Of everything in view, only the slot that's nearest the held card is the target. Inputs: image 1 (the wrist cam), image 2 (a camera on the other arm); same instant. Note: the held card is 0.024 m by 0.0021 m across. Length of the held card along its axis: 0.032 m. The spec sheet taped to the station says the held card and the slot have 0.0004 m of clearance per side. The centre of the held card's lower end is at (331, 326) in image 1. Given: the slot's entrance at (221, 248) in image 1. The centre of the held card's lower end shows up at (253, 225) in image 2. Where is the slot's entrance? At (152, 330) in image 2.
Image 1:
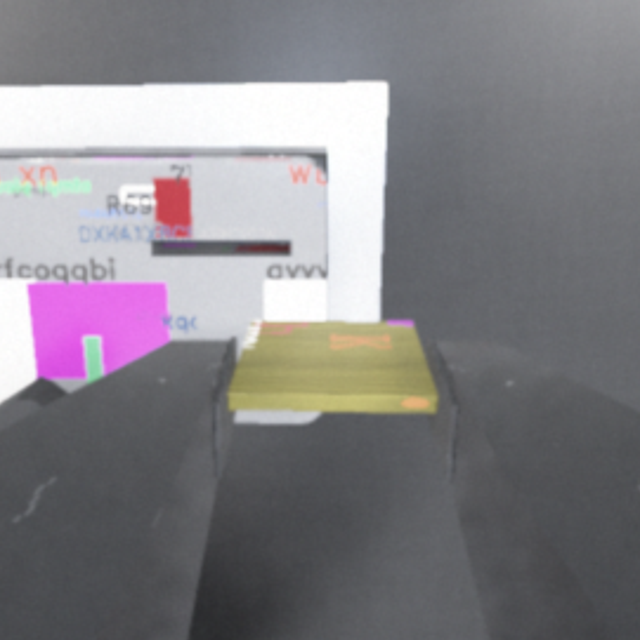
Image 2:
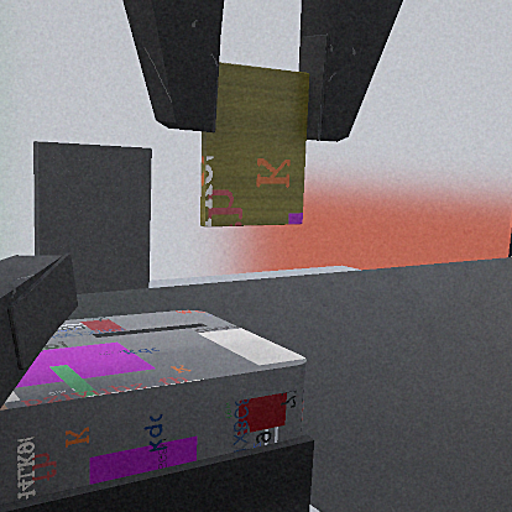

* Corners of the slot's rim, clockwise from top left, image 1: (150, 240), (291, 240), (291, 256), (151, 256)
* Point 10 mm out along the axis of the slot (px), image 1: (214, 260)
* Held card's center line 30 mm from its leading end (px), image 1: (331, 397)
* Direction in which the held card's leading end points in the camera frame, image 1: [0.07, -0.34, 0.94]
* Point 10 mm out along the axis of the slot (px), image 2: (153, 283)
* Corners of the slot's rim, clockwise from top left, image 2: (91, 334), (201, 323), (207, 326), (96, 337)
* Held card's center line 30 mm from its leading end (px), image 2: (258, 77)
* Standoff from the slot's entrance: 23 mm
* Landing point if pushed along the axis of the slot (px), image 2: (248, 330)
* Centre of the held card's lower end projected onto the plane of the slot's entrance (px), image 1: (329, 291)
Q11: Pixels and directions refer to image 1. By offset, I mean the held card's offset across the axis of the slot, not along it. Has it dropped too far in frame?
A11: Yes
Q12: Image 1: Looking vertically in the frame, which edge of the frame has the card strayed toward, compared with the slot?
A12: The bottom edge
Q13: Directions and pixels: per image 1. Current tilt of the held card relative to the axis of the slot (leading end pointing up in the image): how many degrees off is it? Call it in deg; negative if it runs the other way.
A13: 0
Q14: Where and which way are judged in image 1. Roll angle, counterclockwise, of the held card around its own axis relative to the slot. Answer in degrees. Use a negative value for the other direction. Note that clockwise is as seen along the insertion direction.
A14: 0
